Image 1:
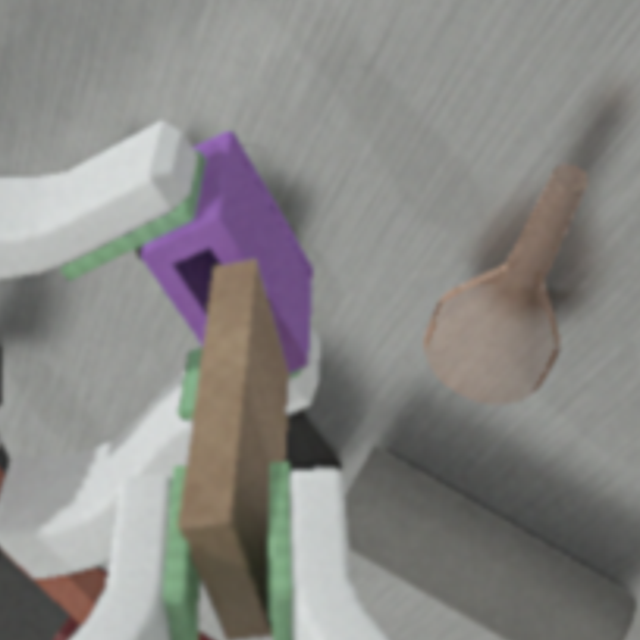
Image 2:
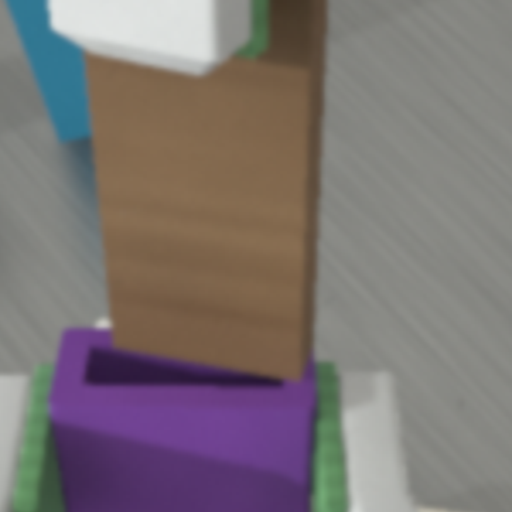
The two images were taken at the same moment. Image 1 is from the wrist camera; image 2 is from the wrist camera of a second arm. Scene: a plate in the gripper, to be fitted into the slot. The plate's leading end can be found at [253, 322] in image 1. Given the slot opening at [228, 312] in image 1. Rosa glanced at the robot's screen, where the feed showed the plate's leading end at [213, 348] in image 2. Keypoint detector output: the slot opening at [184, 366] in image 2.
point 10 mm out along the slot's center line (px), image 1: [222, 358]
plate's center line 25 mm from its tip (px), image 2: [206, 121]
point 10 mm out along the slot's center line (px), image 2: [180, 283]
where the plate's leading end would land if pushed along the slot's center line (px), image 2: [213, 351]
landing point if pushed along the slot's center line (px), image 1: [253, 320]
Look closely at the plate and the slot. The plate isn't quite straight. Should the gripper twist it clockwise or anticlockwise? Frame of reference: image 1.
anticlockwise
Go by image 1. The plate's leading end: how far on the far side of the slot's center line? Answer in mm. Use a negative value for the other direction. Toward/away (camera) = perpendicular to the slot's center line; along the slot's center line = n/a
0.9
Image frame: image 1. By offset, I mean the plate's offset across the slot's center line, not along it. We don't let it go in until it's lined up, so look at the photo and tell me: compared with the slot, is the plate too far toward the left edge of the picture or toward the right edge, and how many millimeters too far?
Toward the right edge, 3.5 mm
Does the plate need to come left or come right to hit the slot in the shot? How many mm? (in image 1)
Left, 3.5 mm
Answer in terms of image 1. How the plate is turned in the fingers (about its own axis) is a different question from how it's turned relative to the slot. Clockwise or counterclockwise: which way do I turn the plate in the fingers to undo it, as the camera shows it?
clockwise
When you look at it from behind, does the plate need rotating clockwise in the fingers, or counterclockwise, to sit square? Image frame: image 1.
clockwise
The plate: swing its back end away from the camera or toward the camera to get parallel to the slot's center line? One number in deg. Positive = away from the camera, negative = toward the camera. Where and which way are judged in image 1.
0
